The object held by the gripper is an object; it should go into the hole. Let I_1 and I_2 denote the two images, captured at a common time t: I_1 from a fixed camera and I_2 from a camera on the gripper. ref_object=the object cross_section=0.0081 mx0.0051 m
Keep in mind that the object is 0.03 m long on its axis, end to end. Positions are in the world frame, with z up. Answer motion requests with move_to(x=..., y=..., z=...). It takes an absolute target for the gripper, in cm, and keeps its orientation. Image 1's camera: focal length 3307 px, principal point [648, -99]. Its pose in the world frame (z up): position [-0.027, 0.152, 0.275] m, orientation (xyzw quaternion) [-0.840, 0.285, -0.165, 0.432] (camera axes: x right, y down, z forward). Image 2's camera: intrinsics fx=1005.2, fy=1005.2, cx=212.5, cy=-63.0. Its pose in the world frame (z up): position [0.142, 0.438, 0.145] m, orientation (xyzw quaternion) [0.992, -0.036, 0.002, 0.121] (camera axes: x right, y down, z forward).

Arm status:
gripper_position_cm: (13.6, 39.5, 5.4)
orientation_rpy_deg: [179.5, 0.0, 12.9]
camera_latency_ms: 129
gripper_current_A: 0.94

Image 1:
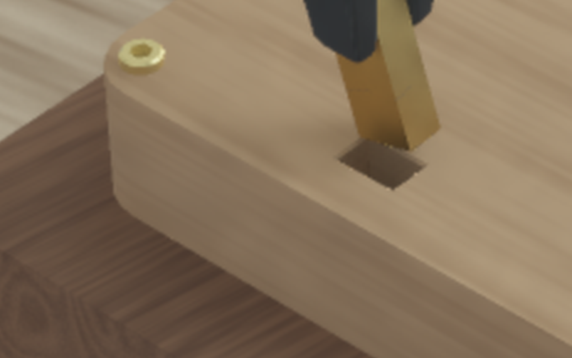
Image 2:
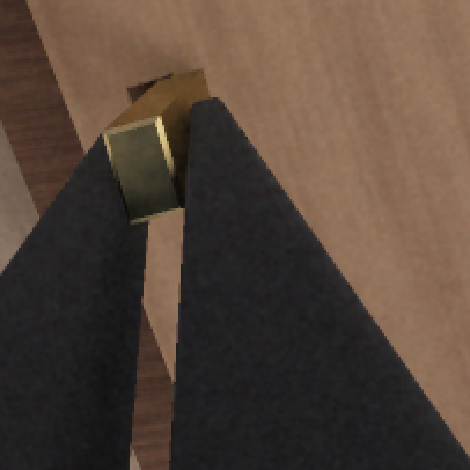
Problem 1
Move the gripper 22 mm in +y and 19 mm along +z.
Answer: move_to(x=13.6, y=41.7, z=7.3)
